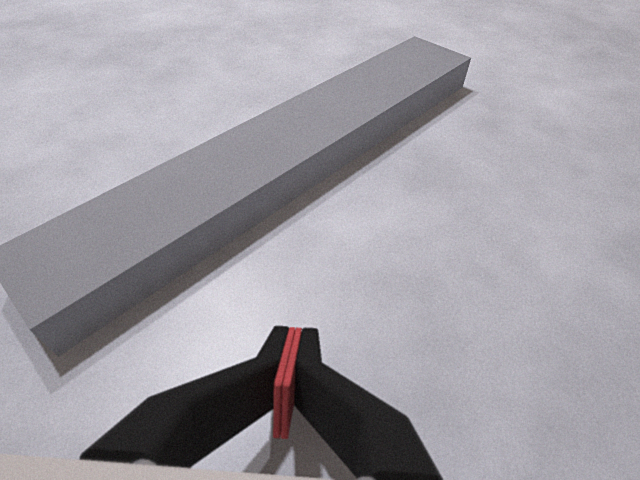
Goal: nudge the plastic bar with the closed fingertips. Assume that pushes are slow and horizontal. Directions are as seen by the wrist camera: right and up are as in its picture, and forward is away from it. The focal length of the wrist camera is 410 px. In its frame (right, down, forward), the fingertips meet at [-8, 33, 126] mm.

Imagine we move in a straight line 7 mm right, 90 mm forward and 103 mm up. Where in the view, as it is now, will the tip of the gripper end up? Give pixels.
[319, 107]

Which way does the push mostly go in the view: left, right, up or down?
up

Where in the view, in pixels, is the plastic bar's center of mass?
[292, 146]

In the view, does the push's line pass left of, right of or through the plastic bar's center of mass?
Right of it

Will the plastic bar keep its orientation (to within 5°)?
No.
